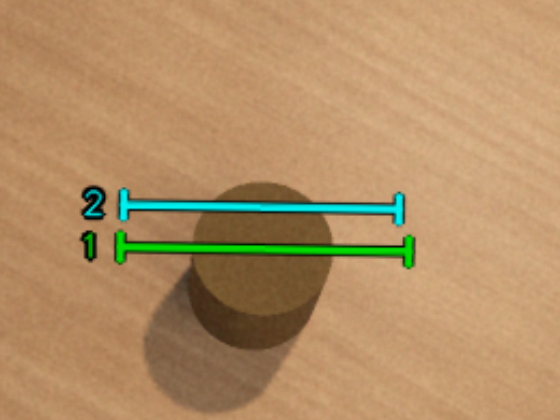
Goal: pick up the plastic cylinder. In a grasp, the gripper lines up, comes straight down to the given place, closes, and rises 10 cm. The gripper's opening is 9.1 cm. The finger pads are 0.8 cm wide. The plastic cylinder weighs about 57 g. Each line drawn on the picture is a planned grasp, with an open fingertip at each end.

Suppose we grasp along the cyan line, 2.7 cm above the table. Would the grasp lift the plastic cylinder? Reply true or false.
false
